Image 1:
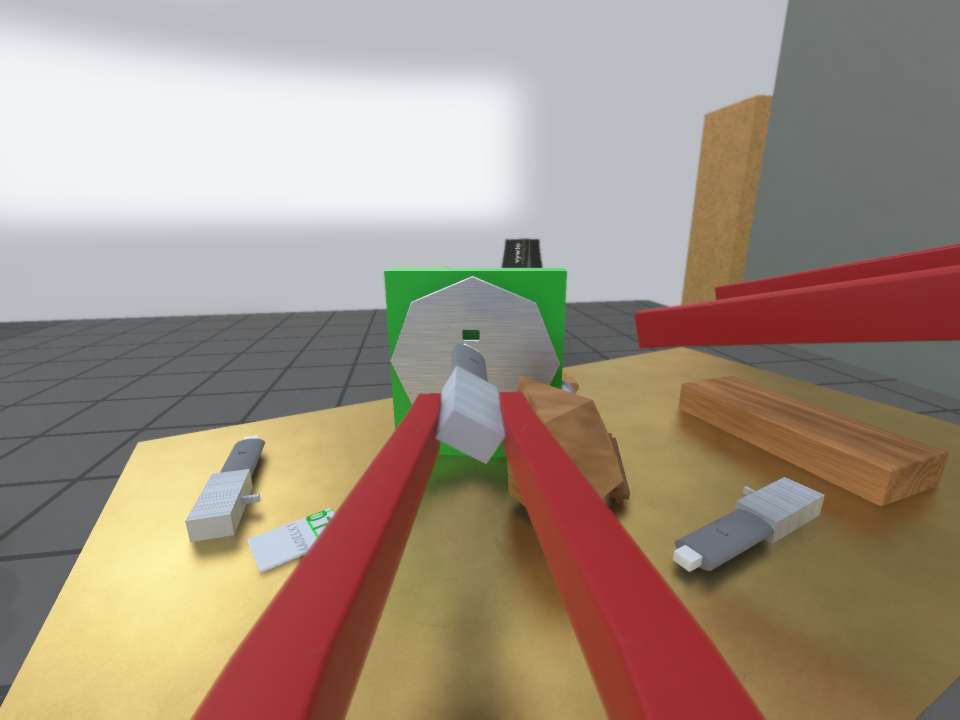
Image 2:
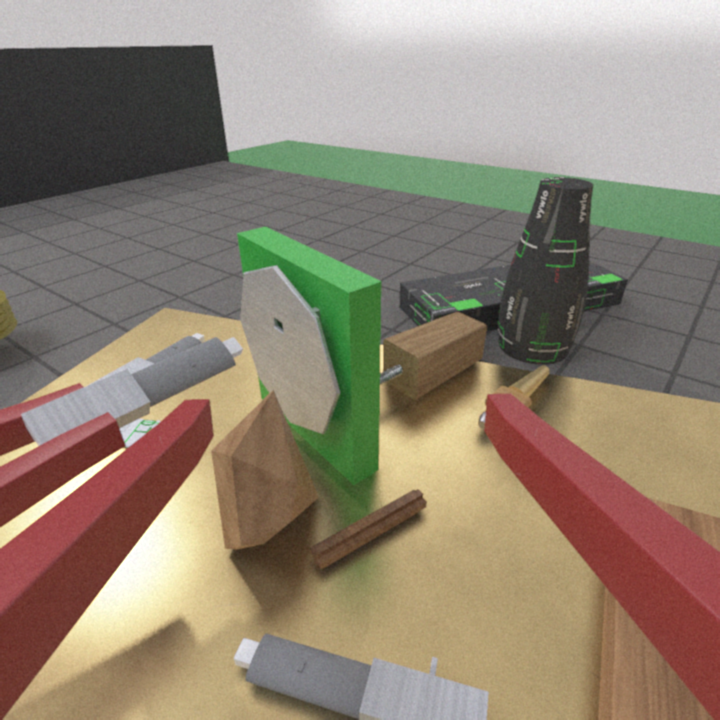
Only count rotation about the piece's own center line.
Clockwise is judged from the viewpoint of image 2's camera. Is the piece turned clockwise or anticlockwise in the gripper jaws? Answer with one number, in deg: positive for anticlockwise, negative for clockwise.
-31

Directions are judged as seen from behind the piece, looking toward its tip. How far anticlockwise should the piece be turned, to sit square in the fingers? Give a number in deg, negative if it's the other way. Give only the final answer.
31

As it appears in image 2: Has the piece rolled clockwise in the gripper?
Yes
